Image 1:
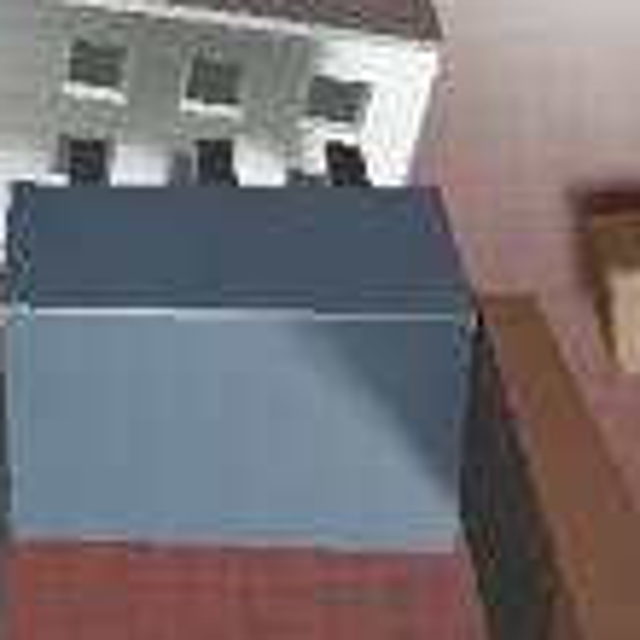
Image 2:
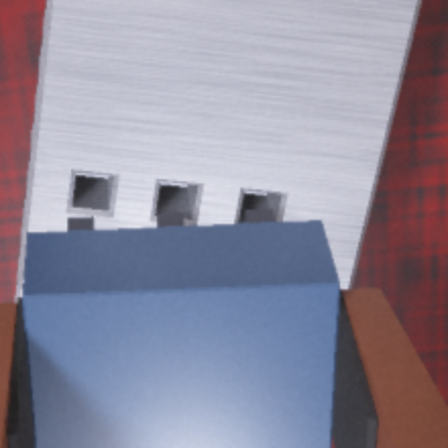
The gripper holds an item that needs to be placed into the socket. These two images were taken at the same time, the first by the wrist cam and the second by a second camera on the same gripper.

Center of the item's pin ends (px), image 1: (214, 206)
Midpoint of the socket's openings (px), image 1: (205, 134)
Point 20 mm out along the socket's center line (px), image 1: (215, 276)
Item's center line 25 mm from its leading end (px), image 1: (229, 404)
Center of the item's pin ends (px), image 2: (170, 263)
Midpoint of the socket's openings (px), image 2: (170, 240)
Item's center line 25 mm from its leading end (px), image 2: (180, 363)
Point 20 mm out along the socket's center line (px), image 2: (178, 308)
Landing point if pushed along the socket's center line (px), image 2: (167, 233)
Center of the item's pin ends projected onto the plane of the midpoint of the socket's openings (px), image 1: (210, 143)

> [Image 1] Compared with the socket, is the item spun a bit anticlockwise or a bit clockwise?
anticlockwise

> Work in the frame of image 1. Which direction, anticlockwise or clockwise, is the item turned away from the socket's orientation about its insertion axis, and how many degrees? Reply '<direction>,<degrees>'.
anticlockwise,10

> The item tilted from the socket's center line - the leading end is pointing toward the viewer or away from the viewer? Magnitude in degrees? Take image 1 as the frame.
Away, 2°

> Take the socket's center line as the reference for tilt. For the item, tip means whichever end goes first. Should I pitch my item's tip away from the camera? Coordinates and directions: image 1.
No.

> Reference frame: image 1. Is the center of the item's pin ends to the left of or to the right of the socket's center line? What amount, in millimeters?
Right, 0.4 mm

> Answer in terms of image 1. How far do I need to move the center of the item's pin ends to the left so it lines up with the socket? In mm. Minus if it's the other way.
0.4
